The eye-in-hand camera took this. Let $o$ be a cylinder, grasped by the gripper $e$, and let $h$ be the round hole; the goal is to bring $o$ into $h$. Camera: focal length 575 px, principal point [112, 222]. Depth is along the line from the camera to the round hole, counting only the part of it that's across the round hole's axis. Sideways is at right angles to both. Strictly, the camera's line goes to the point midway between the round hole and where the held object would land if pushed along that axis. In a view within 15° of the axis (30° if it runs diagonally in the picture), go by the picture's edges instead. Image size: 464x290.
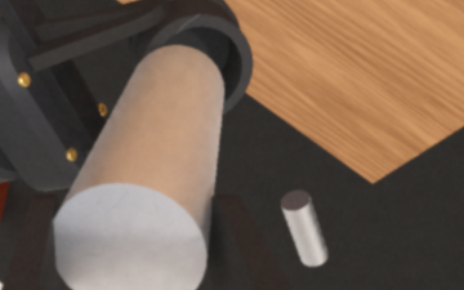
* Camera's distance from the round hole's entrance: 18.9 cm
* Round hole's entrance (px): [196, 72]
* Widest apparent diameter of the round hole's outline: 94 px
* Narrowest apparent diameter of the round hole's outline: 84 px
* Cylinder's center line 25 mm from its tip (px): [166, 125]
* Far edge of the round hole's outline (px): [211, 110]
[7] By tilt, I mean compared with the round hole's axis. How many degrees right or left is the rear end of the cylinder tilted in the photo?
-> 11° left.
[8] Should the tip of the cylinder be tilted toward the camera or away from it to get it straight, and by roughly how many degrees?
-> Toward the camera, 9°
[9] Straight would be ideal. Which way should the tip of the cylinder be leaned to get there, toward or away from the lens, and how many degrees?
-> Toward the lens, 9°
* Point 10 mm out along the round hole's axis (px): [202, 84]
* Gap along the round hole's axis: 14.6 mm
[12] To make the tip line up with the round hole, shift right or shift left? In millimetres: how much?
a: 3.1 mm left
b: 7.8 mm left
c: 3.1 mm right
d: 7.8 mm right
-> d
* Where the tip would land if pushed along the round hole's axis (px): [170, 74]
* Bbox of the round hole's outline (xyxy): [151, 26, 242, 114]
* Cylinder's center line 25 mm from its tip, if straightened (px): [189, 131]
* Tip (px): [176, 92]
